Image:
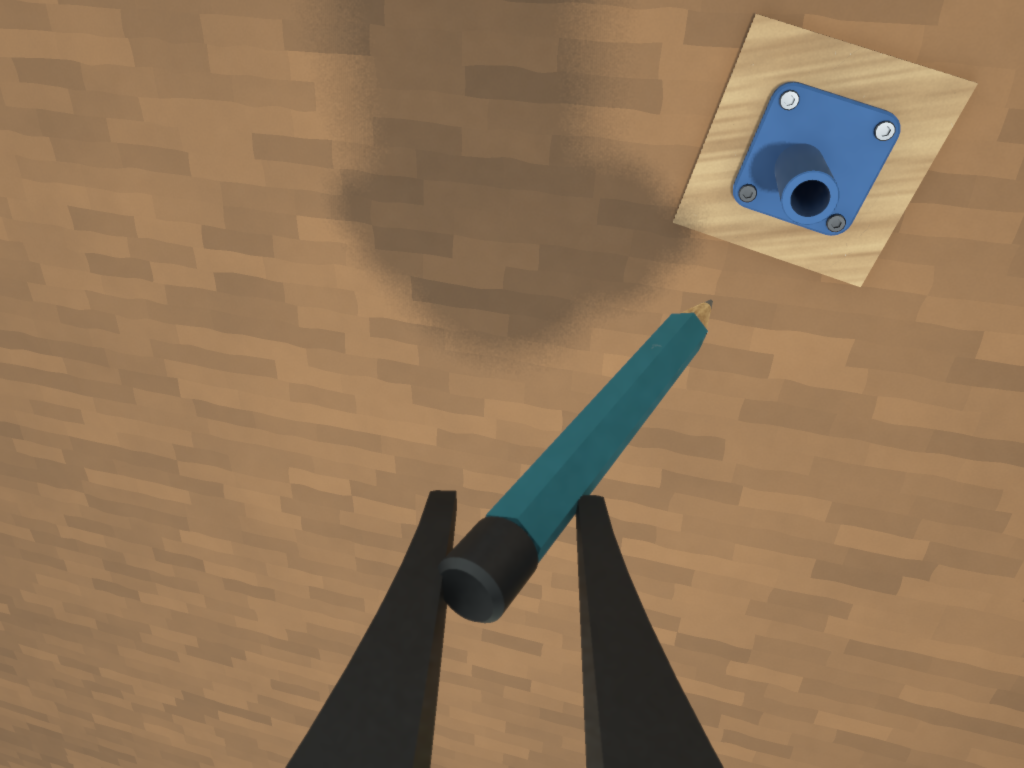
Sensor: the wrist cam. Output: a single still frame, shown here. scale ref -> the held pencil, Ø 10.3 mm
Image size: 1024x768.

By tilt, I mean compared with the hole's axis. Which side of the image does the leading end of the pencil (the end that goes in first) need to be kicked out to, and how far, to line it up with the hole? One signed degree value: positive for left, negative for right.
14°

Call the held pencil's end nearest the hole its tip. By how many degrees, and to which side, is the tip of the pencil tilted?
14° to the right

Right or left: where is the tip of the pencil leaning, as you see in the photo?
right

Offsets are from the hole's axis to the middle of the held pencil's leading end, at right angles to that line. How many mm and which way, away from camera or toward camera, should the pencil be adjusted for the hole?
4.9 mm toward the camera.

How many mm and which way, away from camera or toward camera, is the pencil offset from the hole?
4.9 mm away from the camera.

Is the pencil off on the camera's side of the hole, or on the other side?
the other side

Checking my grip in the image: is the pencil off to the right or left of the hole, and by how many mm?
Left, 28.0 mm

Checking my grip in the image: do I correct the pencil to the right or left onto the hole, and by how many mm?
Right, 28.0 mm

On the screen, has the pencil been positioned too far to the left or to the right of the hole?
It has been positioned too far to the left.

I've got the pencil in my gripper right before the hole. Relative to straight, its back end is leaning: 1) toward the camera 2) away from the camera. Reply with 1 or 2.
1

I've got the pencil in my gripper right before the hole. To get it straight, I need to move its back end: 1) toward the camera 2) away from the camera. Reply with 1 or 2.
2
